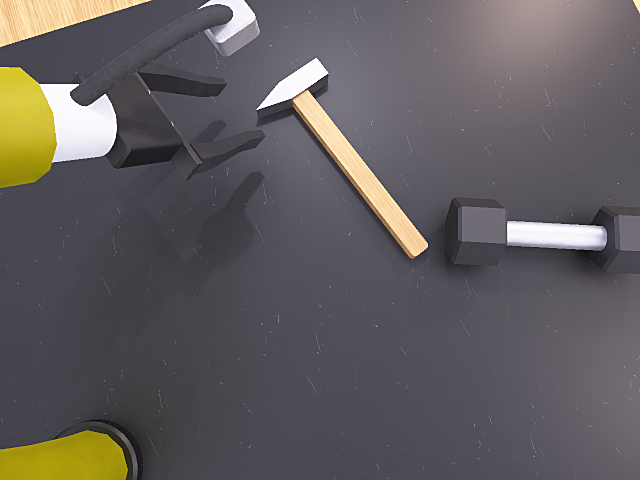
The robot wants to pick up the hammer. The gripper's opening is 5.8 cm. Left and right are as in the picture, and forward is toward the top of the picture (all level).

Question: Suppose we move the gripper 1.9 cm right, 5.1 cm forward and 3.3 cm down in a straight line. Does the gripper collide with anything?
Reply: Yes
